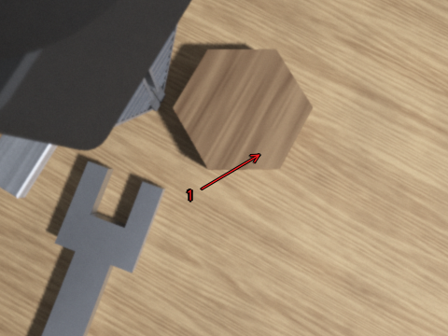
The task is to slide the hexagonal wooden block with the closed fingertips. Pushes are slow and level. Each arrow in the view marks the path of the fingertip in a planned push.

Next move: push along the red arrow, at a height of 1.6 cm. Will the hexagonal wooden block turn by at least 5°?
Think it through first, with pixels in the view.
The push goes from (201, 188) to (258, 155).
In the view, it goes mostly right.
The center of mass is at (241, 111).
The push's line passes below the center of mass.
Pushing right, below the center of mass, turns it counterclockwise.
Answer: Yes.
